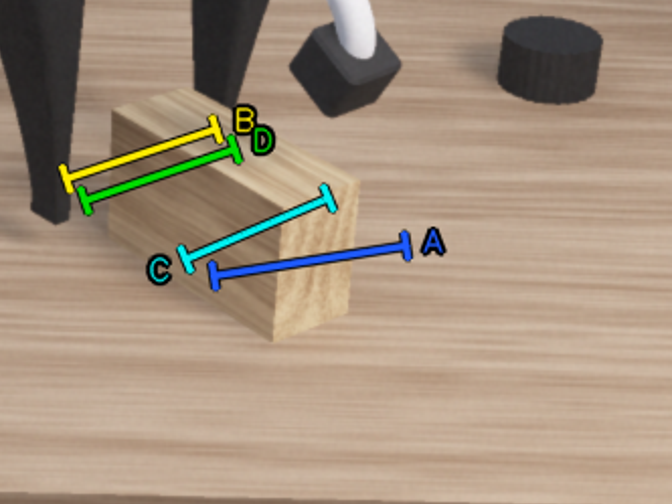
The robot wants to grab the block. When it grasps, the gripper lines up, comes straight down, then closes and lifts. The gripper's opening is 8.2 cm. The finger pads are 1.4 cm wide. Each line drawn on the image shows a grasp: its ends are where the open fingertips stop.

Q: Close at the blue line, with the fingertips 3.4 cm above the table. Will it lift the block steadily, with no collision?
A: No
